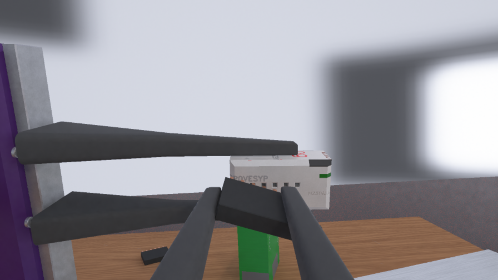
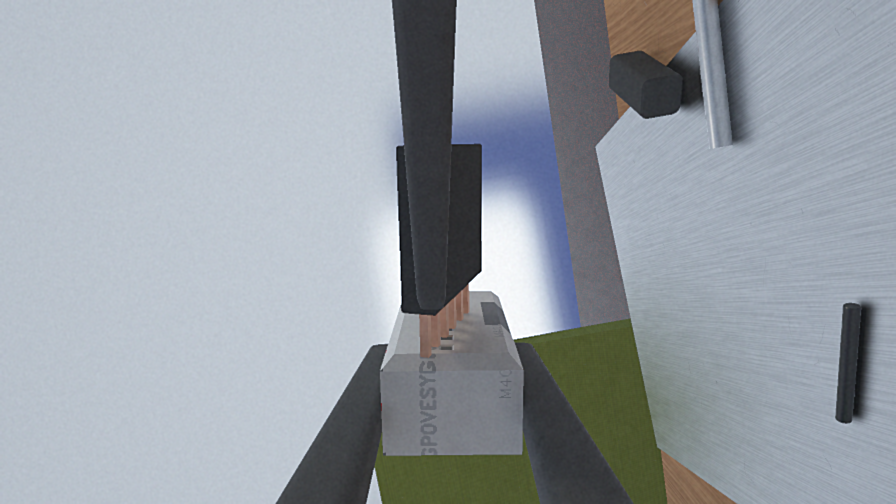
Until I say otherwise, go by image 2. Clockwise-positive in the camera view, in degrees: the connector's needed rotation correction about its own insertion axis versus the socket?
-17°
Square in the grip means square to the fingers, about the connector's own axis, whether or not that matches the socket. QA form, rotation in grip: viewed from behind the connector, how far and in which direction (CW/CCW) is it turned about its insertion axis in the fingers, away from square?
17° CW
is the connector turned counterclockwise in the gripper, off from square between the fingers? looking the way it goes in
no
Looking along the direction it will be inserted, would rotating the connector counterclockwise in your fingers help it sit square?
Yes
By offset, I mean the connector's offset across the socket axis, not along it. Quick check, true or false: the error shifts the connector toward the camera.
True
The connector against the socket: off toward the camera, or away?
toward the camera
